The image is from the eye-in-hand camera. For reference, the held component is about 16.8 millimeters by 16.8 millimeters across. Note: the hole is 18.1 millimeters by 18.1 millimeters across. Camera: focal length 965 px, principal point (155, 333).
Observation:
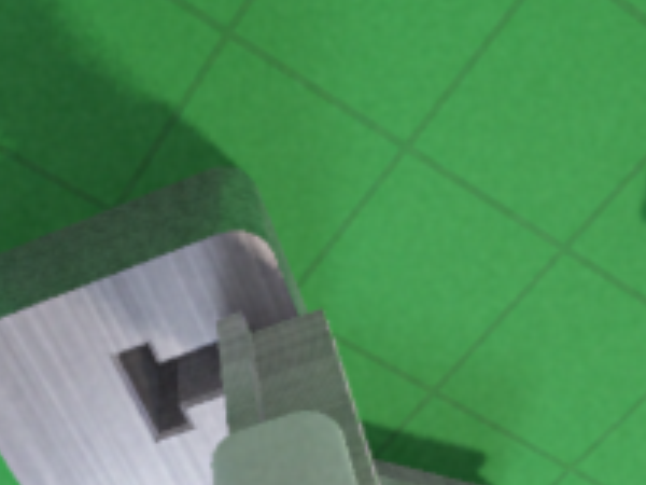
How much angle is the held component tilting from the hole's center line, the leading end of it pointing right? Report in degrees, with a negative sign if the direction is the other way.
0

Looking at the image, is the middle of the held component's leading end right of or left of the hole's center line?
right

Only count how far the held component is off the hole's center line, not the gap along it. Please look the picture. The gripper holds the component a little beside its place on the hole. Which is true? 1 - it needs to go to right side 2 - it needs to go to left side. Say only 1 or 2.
2

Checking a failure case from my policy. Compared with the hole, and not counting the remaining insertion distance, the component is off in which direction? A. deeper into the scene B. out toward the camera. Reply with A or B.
B

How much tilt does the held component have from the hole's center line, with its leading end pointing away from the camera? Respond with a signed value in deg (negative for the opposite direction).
0
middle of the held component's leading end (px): (281, 344)
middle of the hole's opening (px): (186, 380)
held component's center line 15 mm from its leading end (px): (292, 394)
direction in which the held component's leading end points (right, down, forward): [0.00, -0.51, 0.86]
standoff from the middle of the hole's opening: 1.0 mm
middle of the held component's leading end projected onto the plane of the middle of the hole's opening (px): (280, 340)
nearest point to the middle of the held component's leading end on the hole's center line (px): (186, 384)
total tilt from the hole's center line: 0 degrees
